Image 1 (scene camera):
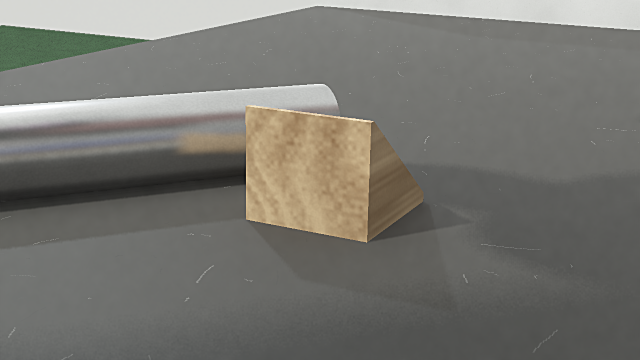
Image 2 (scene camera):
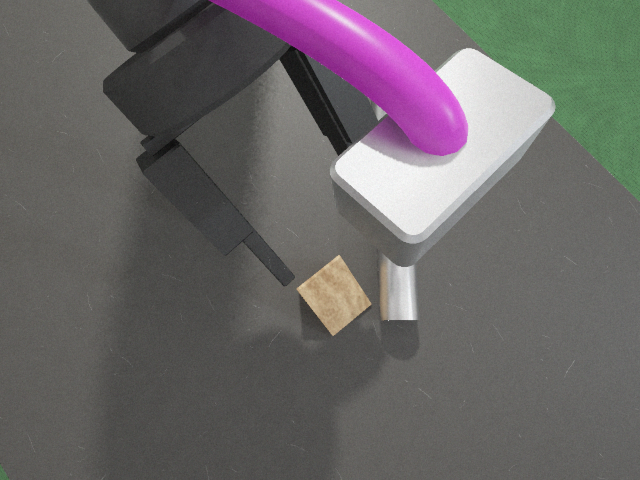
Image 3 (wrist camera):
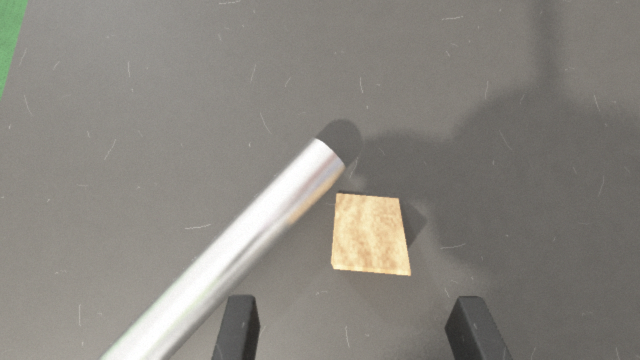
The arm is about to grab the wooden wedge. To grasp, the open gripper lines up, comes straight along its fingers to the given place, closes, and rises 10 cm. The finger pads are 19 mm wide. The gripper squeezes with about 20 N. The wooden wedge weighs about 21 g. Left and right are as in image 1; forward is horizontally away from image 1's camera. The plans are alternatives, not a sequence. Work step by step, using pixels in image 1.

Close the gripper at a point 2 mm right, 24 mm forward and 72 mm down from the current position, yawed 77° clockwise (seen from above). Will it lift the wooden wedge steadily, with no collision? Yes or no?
Open fingertips: [232, 176] and [280, 124]
Their height above the table: 18 mm
Way in: a finger hits the steel rod at [222, 93].
Answer: No

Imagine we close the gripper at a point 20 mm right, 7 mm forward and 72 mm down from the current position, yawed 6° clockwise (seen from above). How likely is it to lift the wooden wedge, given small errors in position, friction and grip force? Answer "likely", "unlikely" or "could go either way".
Open fingertips: [223, 148] and [416, 180]
Their height above the table: 18 mm
Way in: clear.
The fingers overlap it by 18 mm from their tips.
Width at the pads: 39 mm
Once gripped, the pads press on it head-on.
Weight: about 21 g
Center of mass: [329, 177]
The pads can hold that.
Answer: likely

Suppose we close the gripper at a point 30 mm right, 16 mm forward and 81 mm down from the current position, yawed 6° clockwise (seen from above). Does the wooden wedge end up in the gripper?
Open fingertips: [257, 170] and [446, 203]
Their height above the table: 9 mm
Way in: clear.
The fingers overlap it by 33 mm from their tips.
Width at the pads: 39 mm
Once gripped, the pads press on it head-on.
Weight: about 21 g
Center of mass: [329, 177]
The pads can hold that.
Answer: Yes
